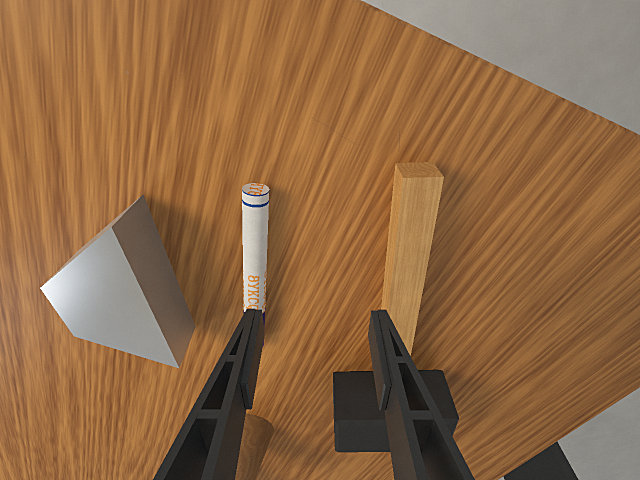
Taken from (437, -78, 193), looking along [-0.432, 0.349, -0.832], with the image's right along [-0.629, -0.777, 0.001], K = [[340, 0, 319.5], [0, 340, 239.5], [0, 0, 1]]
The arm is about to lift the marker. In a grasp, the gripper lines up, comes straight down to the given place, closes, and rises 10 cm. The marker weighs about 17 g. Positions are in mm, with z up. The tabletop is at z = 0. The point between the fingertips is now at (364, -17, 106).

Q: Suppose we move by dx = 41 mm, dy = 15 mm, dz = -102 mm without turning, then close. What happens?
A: The fingers miss it, and close on air.
